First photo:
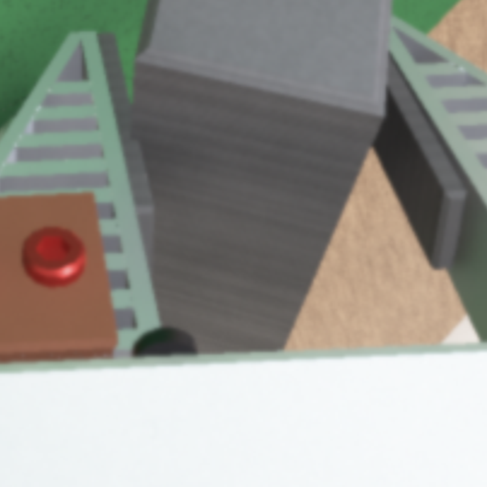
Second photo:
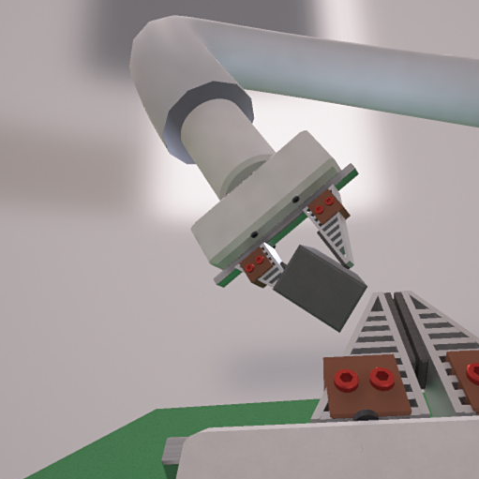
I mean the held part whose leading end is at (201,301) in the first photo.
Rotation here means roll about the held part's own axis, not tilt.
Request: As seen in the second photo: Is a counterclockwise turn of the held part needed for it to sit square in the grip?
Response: no
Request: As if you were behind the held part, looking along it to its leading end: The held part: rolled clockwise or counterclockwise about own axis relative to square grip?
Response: clockwise
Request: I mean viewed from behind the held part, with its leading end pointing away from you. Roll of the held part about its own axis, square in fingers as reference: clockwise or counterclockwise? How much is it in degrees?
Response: 19.1 degrees clockwise
